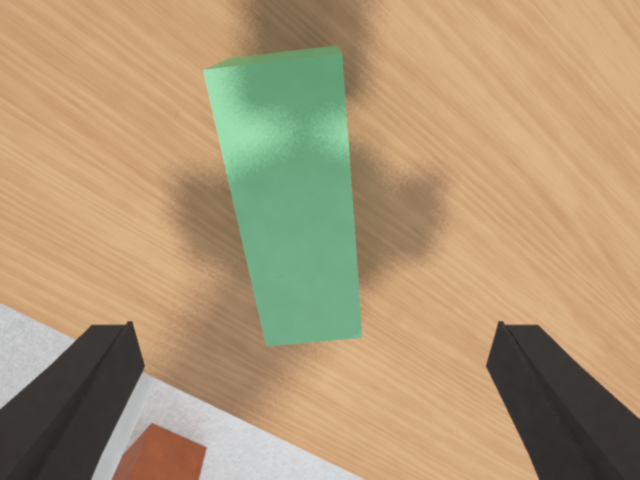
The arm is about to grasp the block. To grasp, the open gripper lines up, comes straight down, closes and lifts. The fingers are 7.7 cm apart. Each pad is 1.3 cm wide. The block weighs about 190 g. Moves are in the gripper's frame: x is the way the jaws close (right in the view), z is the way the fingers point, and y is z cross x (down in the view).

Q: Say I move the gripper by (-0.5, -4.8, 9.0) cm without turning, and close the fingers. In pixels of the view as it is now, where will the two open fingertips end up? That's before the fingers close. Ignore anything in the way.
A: (193, 62) and (409, 63)

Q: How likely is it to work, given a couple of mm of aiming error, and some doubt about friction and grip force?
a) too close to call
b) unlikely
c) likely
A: c

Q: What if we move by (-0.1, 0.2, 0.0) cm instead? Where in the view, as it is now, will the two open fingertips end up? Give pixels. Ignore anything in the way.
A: (135, 352) and (482, 352)

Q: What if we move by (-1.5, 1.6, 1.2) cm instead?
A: (112, 358) and (404, 358)

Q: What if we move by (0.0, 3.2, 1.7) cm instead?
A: (184, 386) and (446, 385)

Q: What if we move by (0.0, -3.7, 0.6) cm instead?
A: (111, 174) and (519, 175)

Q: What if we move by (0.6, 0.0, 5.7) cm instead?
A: (222, 225) and (446, 226)

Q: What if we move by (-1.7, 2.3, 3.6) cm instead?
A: (146, 317) and (383, 317)
